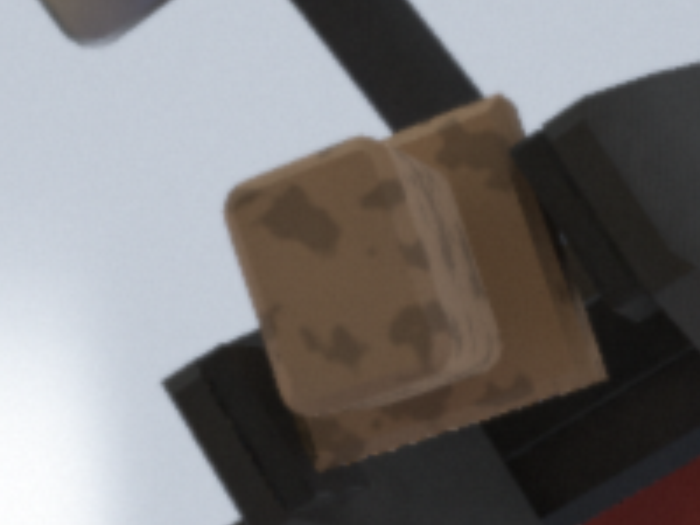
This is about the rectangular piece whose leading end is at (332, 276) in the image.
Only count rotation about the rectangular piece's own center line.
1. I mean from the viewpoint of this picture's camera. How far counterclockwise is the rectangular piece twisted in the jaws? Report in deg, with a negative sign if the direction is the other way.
-14
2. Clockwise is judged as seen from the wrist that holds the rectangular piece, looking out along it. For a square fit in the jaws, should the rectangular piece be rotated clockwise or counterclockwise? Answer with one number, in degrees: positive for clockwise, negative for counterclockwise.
+14
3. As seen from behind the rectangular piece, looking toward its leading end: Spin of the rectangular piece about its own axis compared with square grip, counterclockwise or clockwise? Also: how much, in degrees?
Counterclockwise, 14 degrees
